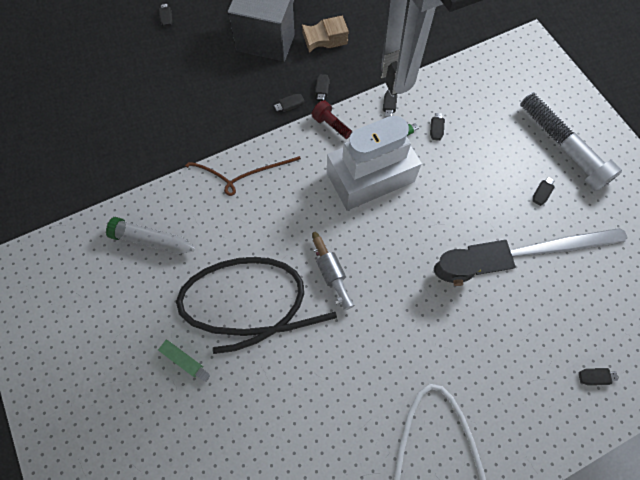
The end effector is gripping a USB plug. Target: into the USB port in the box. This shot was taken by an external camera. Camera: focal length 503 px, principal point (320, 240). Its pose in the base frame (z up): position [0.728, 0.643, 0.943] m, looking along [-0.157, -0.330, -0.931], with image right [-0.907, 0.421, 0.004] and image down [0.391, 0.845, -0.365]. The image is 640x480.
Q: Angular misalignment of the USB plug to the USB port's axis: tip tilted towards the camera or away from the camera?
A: Away
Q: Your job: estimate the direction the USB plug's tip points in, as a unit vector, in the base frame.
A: [-0.07, -0.09, -0.99]
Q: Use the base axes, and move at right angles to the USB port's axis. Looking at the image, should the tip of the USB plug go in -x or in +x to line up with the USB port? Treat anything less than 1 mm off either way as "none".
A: +x
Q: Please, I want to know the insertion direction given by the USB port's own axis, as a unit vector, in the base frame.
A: [0.00, 0.00, -1.00]
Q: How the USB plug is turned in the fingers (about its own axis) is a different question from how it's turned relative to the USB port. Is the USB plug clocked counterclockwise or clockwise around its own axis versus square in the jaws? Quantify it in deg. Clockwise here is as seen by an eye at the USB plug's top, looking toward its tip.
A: Hard to tell from this view: probably between 22° clockwise and 8° counterclockwise. A closer look or another angle would help.
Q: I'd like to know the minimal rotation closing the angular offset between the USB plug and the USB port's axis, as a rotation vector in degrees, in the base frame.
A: [5, -4, 0]
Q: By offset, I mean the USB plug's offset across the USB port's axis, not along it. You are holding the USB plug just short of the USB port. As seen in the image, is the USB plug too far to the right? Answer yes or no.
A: Yes
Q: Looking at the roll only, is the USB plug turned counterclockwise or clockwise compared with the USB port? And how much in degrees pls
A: Hard to tell from this view: probably between 11° clockwise and 19° counterclockwise. A closer look or another angle would help.
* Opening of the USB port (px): (375, 138)
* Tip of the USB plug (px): (391, 92)
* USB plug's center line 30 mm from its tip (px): (396, 69)
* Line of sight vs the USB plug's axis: 32°
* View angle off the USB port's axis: 33°
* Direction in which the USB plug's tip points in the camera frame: [0.02, 0.26, 0.97]
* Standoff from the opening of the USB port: 65.4 mm
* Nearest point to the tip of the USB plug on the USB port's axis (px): (385, 91)
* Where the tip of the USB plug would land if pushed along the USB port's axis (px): (381, 139)
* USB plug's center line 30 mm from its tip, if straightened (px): (397, 65)
